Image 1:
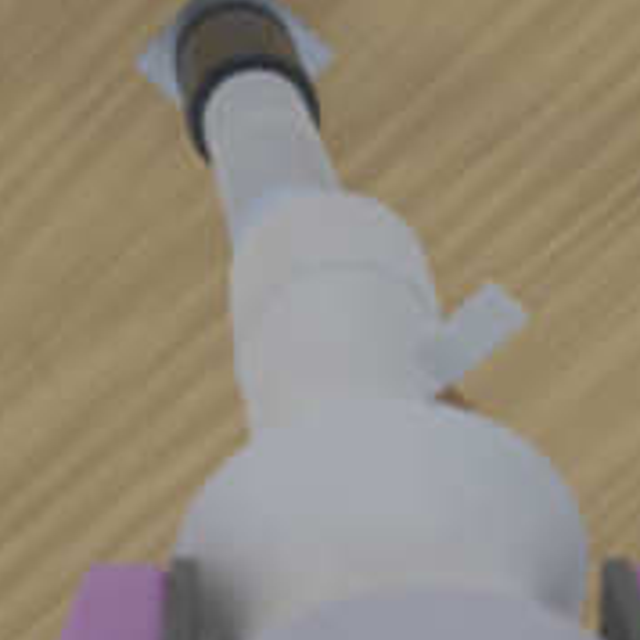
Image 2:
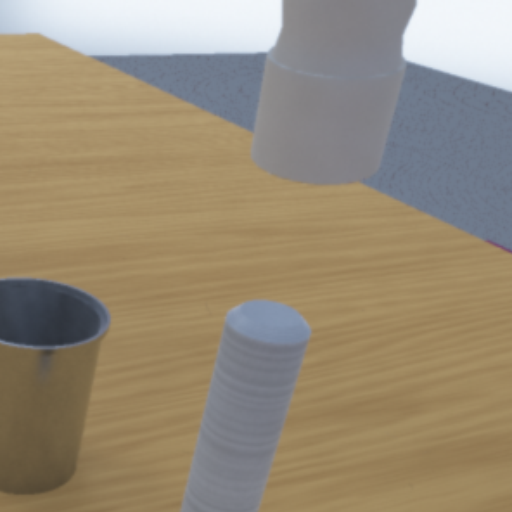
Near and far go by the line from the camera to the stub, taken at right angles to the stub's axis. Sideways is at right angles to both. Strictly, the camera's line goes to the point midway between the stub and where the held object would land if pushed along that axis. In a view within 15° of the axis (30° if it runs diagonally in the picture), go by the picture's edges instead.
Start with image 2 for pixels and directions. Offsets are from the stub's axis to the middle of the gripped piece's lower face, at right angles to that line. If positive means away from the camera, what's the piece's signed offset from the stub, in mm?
+5 mm

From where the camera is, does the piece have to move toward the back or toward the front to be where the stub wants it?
front

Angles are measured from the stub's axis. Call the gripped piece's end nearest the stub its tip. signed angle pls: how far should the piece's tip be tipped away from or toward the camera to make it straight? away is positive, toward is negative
-7°

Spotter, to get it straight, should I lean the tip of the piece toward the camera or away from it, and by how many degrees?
Toward the camera, 7°

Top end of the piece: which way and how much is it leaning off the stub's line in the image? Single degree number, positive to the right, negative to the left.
-3°
